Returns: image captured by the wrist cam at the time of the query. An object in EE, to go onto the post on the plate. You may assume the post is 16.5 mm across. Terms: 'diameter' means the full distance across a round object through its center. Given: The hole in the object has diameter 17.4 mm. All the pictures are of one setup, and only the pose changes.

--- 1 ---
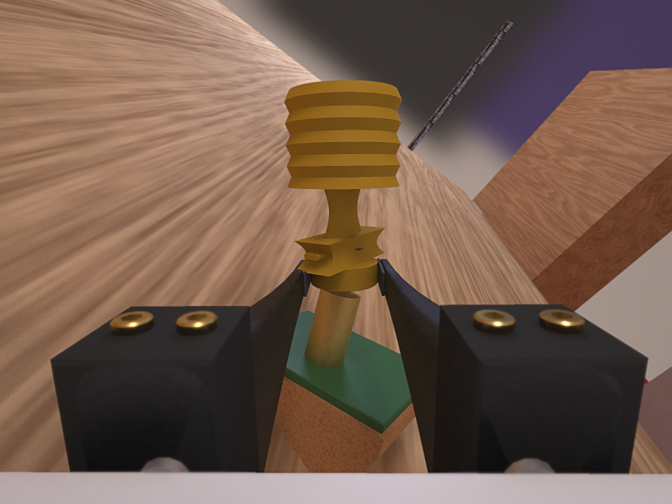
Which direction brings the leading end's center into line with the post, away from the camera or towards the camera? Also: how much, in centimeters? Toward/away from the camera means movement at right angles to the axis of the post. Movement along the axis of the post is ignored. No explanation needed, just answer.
0.35 cm away
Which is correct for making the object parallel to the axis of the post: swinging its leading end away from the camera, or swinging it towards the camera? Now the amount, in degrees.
2 deg towards
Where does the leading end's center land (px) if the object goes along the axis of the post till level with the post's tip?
(341,293)

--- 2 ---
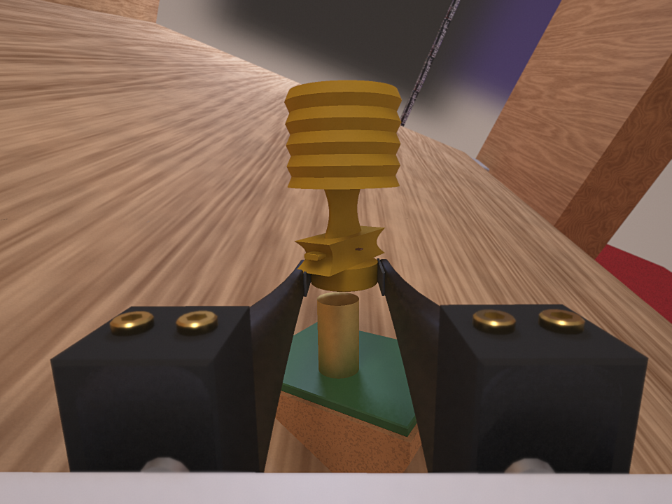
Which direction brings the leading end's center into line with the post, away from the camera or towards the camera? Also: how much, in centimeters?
0.15 cm towards
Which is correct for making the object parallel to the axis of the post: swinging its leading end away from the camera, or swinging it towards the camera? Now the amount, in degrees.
0 deg
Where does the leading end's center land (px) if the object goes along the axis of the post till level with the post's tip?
(344,297)

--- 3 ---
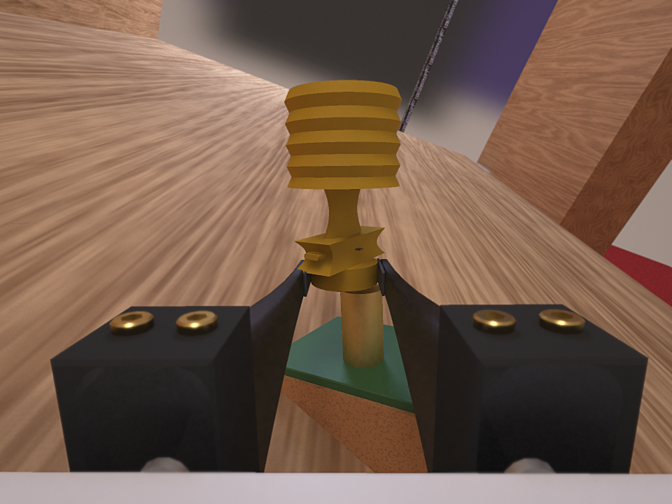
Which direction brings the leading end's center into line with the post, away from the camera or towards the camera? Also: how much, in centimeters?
0.02 cm towards
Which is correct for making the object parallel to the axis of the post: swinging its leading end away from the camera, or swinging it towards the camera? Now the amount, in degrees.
1 deg towards
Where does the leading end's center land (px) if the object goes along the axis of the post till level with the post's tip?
(344,288)

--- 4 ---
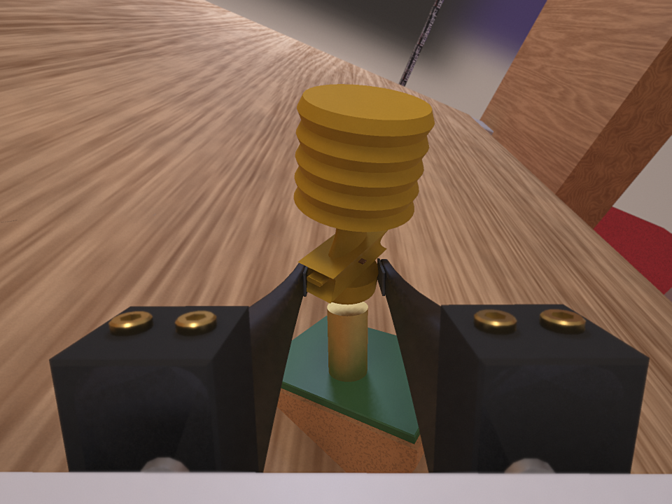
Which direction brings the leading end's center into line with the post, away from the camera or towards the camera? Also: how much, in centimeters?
0.04 cm towards
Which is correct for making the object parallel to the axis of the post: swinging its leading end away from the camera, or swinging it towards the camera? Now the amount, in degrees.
17 deg towards
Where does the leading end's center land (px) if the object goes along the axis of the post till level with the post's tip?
(343,306)

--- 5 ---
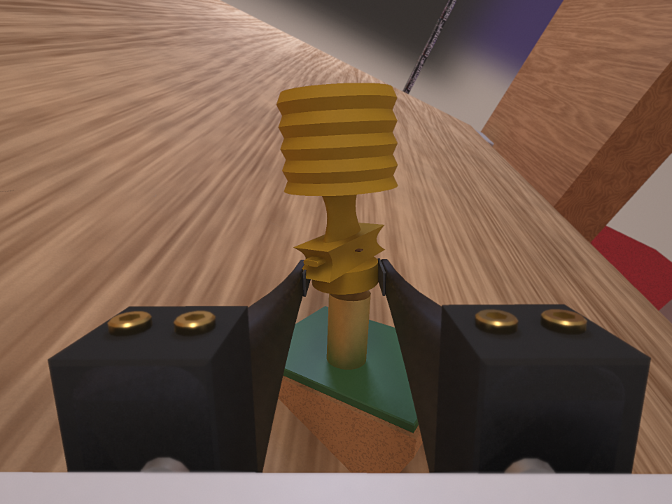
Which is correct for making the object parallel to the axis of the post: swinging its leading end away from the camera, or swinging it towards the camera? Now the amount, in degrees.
1 deg away
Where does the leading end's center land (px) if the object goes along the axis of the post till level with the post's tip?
(344,292)

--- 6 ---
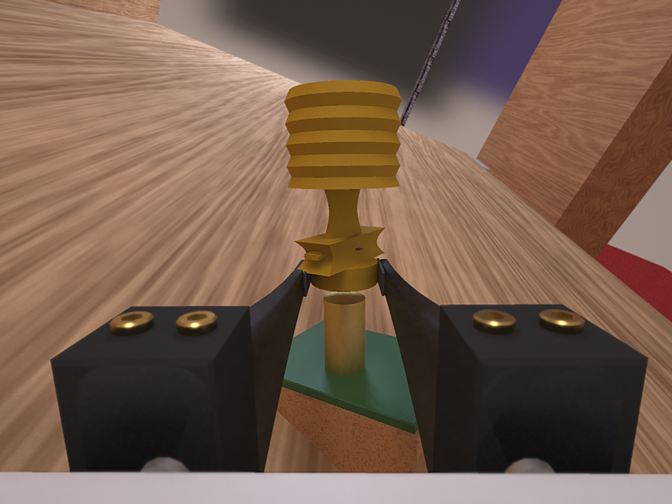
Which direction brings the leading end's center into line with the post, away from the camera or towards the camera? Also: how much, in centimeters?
0.00 cm
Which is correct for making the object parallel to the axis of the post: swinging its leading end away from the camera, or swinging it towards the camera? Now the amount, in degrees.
0 deg
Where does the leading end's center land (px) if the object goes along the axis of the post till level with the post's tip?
(344,297)

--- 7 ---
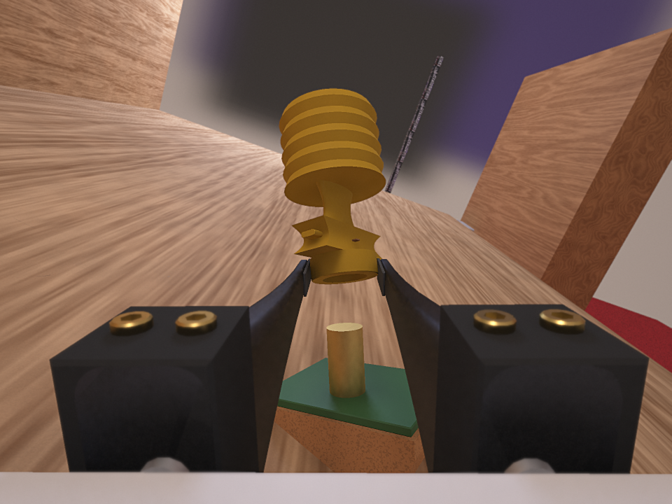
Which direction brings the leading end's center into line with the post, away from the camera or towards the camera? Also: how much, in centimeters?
2.68 cm away
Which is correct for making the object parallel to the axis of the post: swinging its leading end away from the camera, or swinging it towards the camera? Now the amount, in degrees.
16 deg away
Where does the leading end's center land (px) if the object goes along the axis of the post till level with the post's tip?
(348,342)

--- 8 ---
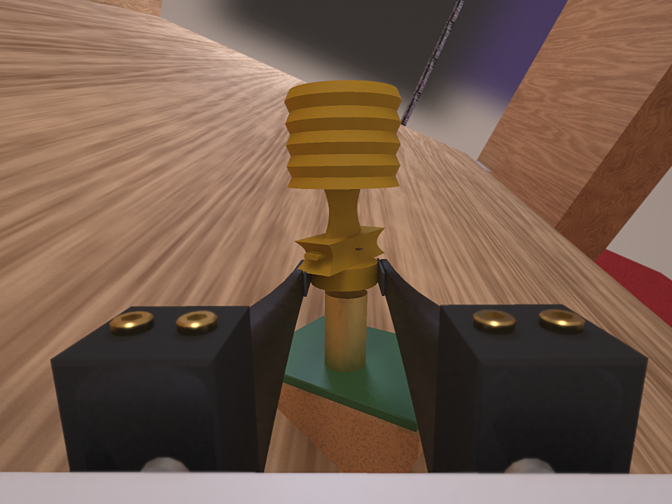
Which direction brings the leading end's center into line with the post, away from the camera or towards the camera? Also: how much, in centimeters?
0.26 cm towards
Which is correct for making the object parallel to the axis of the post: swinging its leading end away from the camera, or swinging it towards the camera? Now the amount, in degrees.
0 deg
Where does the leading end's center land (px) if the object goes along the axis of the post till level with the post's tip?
(344,289)
